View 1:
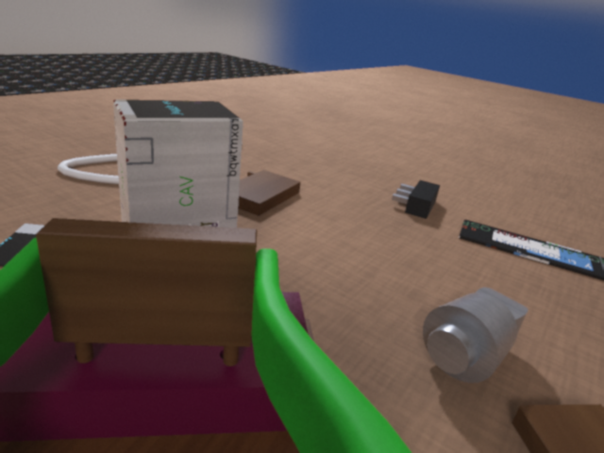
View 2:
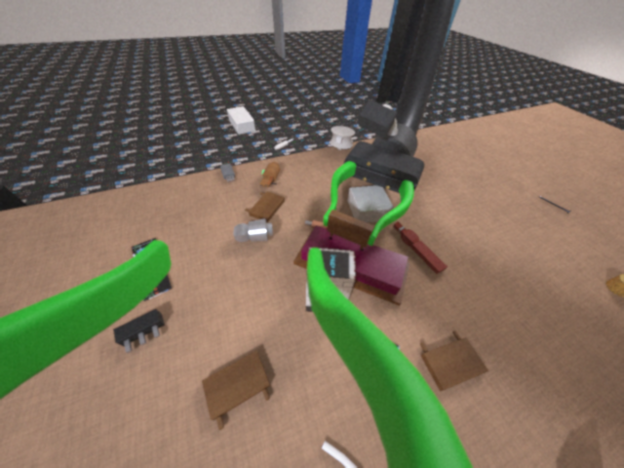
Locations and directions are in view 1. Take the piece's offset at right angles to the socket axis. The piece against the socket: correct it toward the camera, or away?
away
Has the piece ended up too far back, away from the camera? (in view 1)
No
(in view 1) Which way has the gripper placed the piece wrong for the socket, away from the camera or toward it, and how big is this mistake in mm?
Toward the camera, 3.2 mm.
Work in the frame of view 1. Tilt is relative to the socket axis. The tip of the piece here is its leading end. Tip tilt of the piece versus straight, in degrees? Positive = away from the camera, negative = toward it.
-3°
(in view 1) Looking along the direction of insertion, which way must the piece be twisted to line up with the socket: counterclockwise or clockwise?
counterclockwise
